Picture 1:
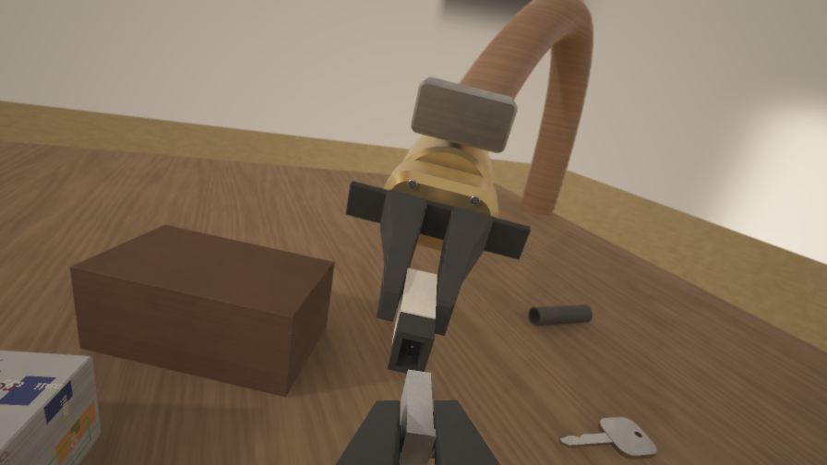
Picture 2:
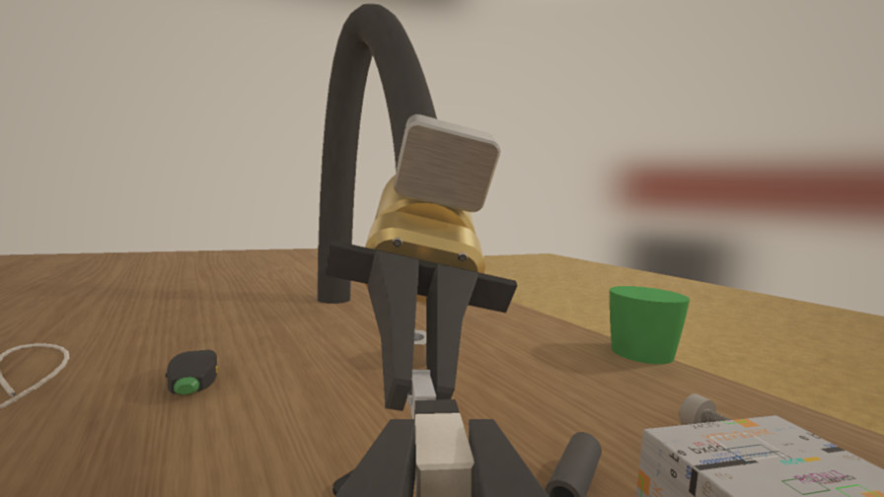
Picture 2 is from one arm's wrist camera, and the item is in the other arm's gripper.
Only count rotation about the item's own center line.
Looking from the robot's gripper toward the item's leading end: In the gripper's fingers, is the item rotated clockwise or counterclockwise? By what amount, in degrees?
11° clockwise

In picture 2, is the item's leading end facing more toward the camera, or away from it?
Toward
